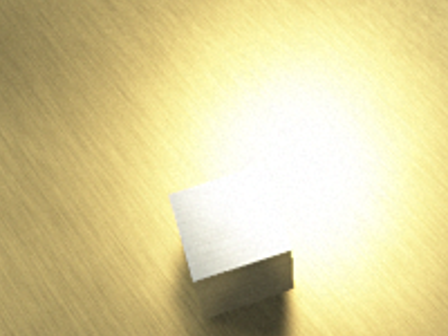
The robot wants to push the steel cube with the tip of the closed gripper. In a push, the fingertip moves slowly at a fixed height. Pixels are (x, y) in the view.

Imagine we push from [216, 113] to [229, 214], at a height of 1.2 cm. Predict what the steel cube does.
It slides along with almost no turn.
